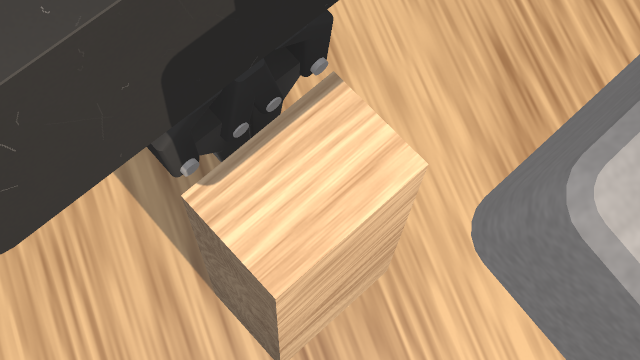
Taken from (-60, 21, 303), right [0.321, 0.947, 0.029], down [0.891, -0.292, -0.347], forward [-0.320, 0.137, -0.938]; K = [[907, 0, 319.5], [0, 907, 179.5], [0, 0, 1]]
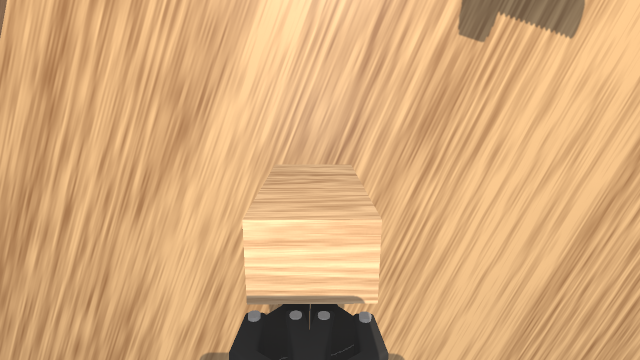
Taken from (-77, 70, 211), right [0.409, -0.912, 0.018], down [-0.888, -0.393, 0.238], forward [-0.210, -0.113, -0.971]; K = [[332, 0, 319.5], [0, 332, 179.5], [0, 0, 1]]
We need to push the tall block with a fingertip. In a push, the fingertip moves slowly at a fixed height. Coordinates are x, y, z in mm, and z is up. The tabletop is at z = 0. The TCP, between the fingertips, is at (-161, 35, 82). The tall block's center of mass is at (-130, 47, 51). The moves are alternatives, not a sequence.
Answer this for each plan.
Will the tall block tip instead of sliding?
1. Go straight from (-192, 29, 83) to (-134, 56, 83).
Yes.
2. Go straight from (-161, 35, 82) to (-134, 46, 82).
Yes.
